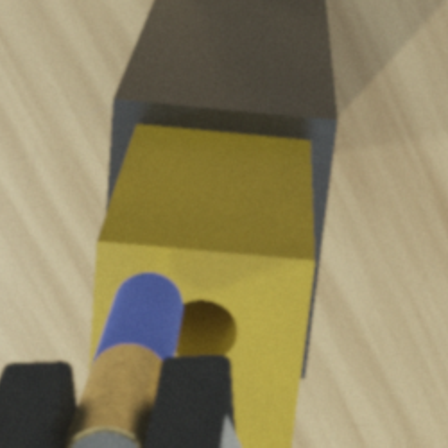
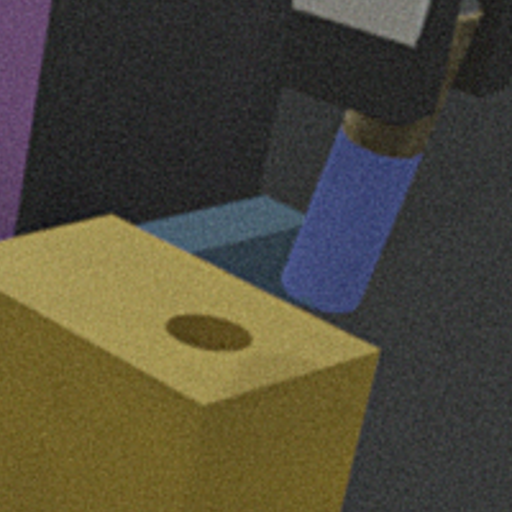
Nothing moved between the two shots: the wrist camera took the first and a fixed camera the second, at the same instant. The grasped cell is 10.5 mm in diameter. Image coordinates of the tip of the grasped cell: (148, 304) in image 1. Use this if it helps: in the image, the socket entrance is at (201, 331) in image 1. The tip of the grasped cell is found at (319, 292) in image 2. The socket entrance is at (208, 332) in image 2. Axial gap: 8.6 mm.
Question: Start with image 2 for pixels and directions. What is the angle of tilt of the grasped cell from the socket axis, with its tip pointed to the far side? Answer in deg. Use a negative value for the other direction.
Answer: 6
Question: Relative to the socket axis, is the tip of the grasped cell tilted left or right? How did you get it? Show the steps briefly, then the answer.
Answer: Tip at (319, 292)
20 mm back along its center line: (371, 163)
If it were straight, that would be at (351, 152)
The difference has a component of 22.0 px right
At about 8.08 px/mm, that's 22.0 / 8.08 = 2.7 mm
Its back end leans asin(2.7 / 20) = 8° that way, so its tip points left
Answer: Left
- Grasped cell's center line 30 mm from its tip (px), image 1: (121, 407)
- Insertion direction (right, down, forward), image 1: [-0.01, -0.27, 0.96]
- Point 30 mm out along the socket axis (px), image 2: (251, 125)
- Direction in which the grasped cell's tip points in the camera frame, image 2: [-0.17, 0.80, 0.58]
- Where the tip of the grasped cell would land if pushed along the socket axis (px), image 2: (305, 350)
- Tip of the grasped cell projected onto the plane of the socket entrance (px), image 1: (155, 272)
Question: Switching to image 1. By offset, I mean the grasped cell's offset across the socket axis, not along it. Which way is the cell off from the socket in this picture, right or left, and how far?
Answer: Left, 8.9 mm
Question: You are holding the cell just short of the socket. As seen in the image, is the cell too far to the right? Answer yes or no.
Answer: No
